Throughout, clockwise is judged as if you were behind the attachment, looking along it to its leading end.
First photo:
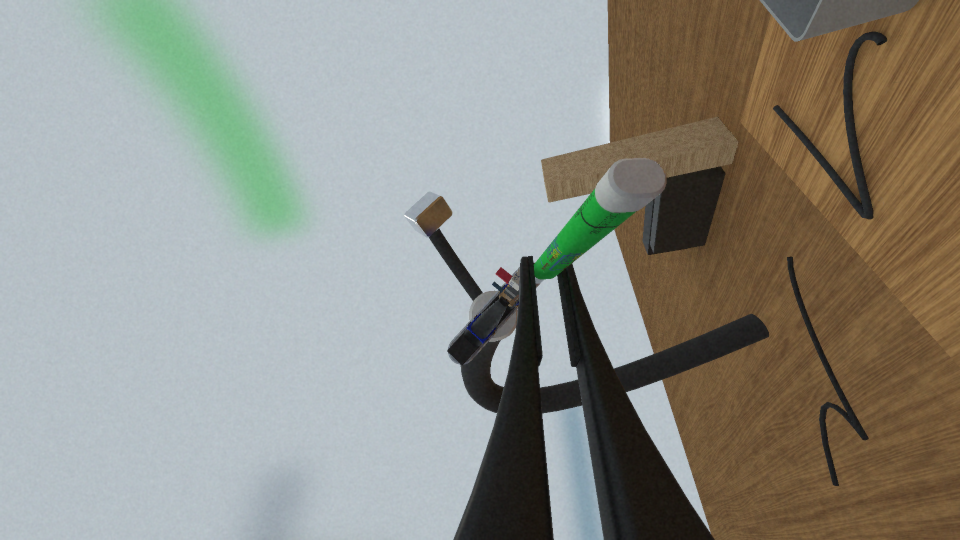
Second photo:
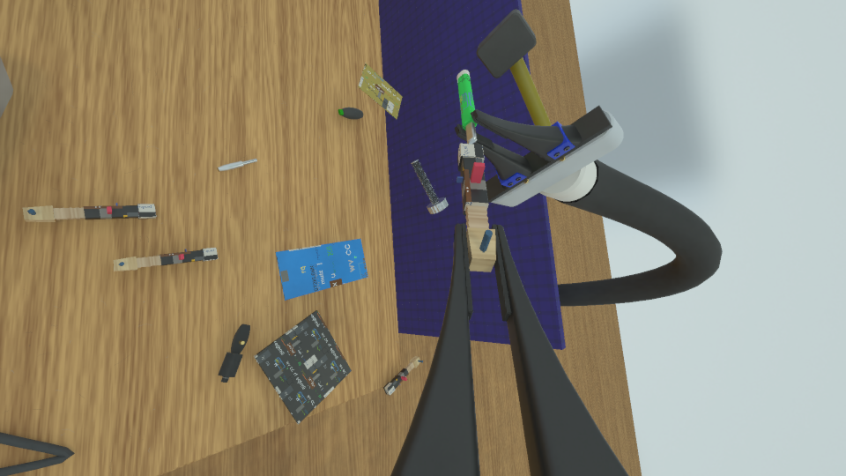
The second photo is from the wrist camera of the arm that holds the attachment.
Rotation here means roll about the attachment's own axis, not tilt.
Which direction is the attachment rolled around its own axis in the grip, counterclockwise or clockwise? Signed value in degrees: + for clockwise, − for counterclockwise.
+3
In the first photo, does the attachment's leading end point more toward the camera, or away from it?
Toward
